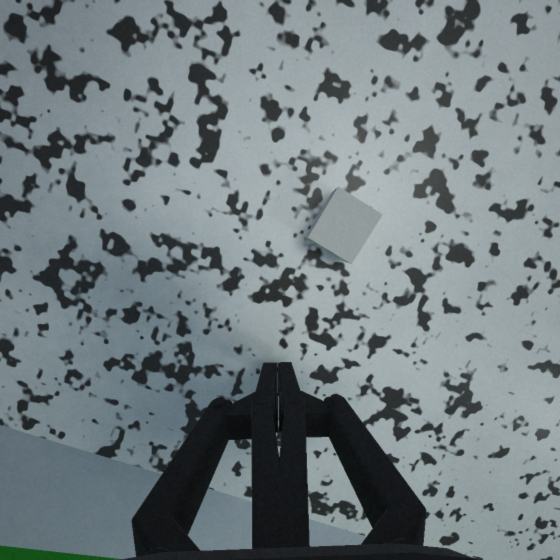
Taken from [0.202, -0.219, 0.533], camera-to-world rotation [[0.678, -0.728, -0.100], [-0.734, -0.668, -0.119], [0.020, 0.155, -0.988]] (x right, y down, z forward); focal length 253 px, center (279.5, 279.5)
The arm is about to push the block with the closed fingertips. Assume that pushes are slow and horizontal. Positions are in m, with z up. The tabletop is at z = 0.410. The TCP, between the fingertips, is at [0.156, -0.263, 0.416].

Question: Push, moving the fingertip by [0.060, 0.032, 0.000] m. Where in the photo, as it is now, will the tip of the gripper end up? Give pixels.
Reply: [315, 236]

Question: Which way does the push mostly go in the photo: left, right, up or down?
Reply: up

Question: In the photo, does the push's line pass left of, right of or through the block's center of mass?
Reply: Left of it

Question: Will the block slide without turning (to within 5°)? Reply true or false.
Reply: false

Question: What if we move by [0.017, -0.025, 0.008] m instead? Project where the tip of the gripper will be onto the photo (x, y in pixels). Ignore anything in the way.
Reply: [341, 387]
